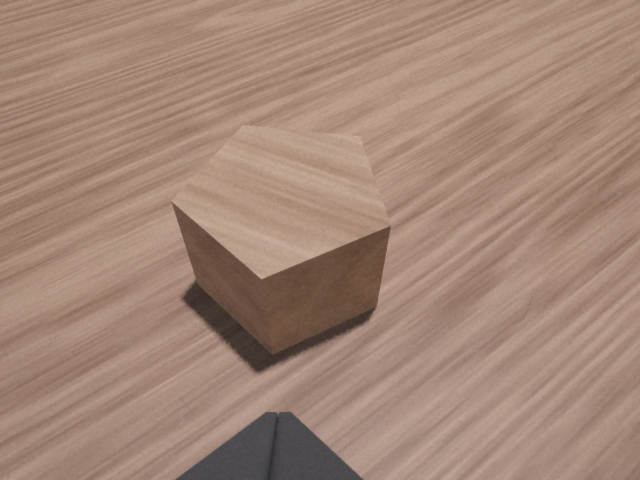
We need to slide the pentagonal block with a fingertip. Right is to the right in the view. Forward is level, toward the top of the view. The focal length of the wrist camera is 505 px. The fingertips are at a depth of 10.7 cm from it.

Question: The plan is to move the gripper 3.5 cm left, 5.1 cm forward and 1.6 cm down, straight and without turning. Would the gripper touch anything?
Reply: No.
